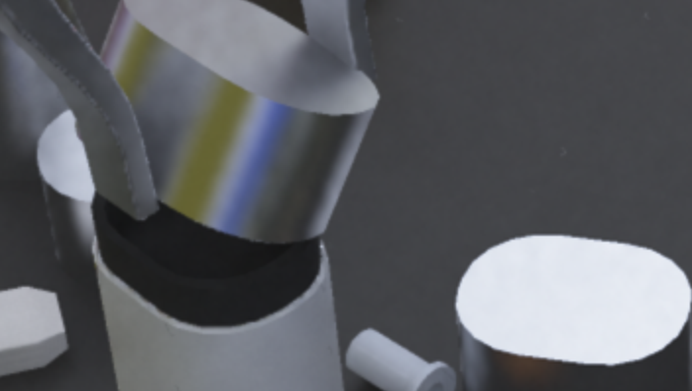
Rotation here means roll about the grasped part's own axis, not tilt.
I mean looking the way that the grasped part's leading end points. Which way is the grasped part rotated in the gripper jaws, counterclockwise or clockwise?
counterclockwise
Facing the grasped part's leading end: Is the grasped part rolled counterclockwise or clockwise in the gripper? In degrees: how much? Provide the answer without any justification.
clockwise, 11°
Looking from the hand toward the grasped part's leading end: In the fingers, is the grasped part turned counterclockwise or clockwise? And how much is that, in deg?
counterclockwise, 11°
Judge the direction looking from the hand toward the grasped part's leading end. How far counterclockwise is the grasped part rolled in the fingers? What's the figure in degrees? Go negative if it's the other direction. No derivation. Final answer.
11
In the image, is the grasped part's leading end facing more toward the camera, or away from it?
away
